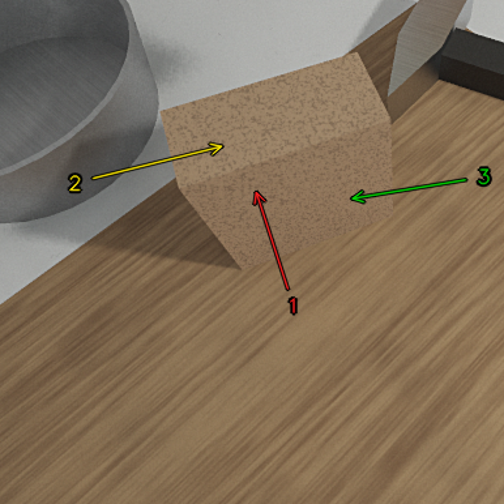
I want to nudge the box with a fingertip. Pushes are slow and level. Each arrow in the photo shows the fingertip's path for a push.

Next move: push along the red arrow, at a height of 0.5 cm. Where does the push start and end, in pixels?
From [287, 289] to [256, 192]

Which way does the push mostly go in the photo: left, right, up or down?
up

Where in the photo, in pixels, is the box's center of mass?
[294, 171]

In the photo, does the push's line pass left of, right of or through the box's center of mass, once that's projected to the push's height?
Left of it

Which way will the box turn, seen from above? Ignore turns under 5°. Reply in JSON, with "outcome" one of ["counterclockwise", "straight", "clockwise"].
{"outcome": "clockwise"}
